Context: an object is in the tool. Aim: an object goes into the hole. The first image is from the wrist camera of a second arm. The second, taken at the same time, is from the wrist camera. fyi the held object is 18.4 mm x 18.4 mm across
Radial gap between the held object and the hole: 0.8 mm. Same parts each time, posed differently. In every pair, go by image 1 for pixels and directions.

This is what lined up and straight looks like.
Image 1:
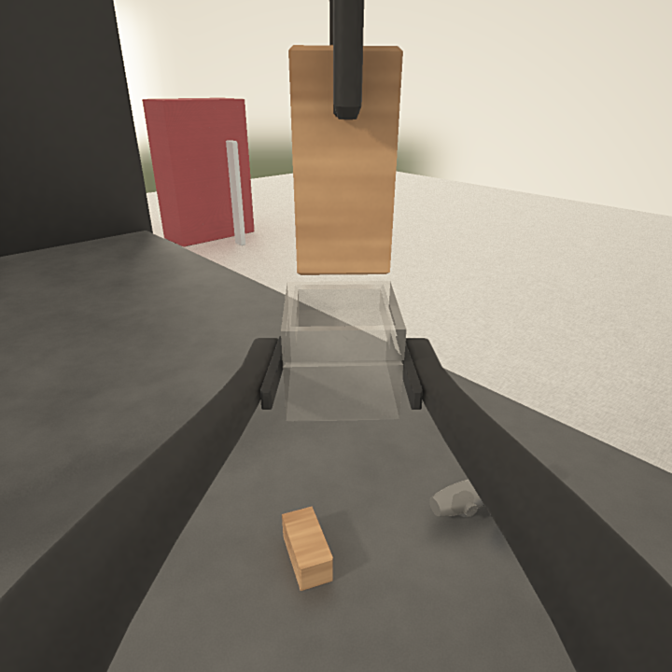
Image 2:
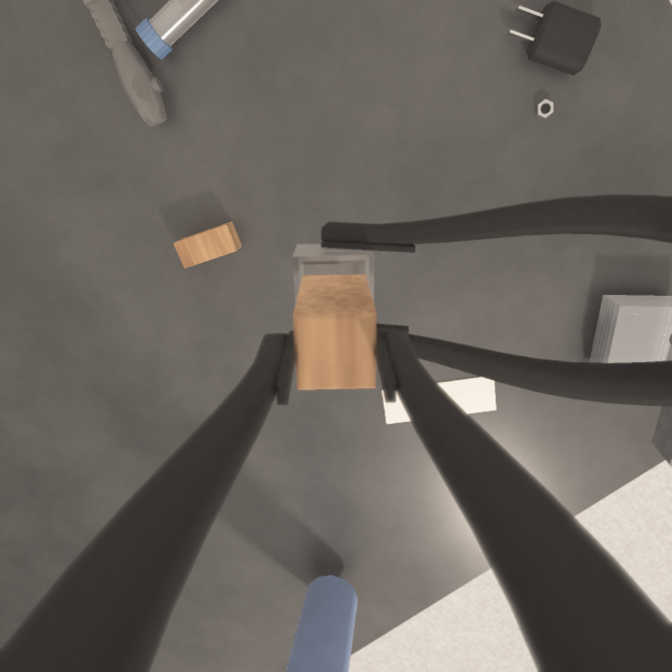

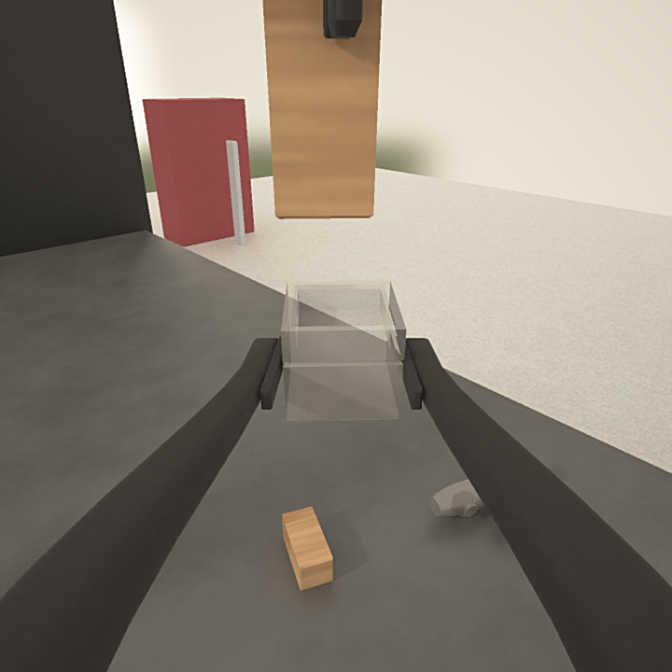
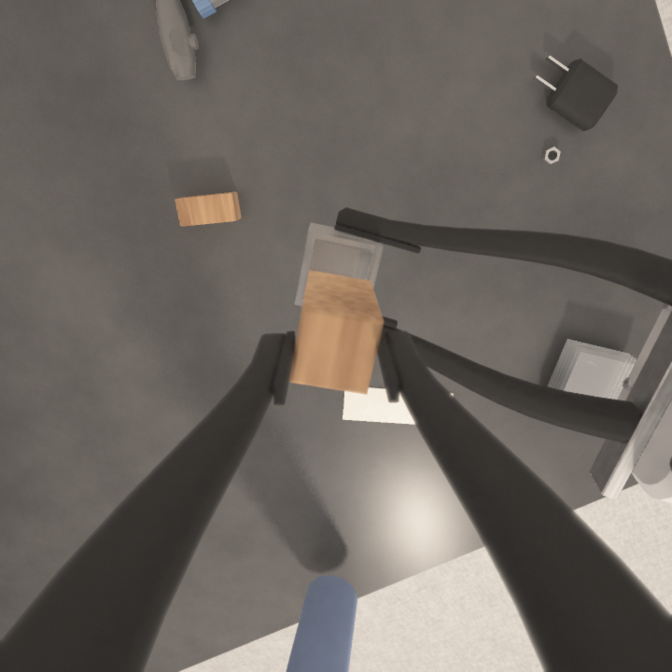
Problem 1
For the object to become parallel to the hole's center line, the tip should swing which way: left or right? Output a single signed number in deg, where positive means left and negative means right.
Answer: 0.0

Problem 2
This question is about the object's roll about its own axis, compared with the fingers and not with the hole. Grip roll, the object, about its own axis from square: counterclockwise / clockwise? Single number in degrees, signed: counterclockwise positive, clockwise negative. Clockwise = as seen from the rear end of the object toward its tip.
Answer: -11.6

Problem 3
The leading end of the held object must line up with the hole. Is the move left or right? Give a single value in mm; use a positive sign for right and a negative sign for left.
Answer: 4

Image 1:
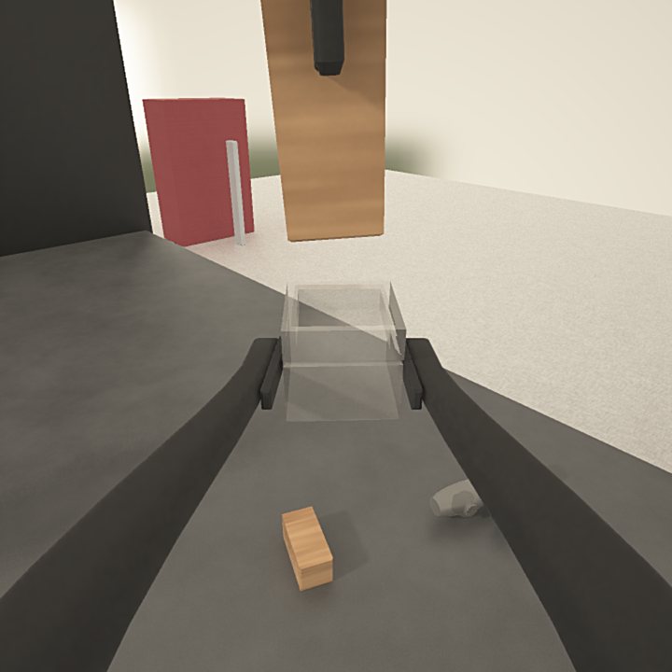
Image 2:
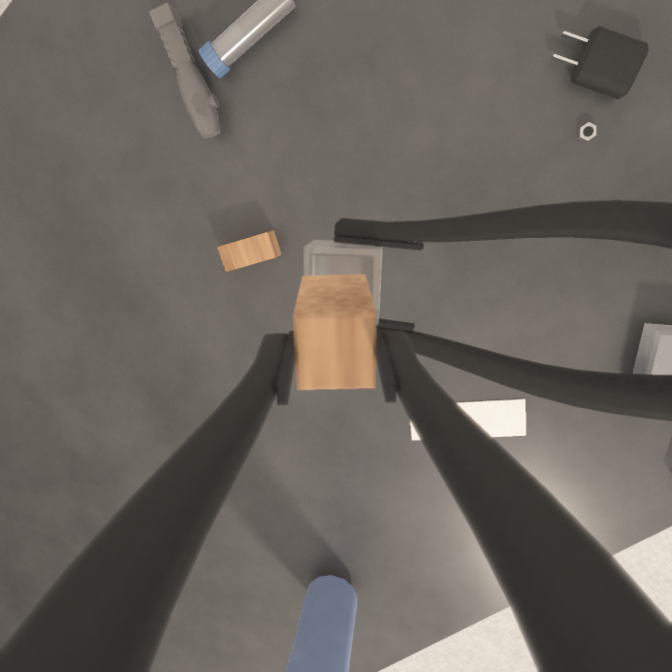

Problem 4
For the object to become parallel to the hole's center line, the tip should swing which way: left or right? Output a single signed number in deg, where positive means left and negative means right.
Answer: 2.8

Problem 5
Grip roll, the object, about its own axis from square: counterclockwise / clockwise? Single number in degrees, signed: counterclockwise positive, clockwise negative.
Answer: 0.0

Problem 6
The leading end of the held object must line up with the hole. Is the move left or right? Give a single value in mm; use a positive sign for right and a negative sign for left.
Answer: 2
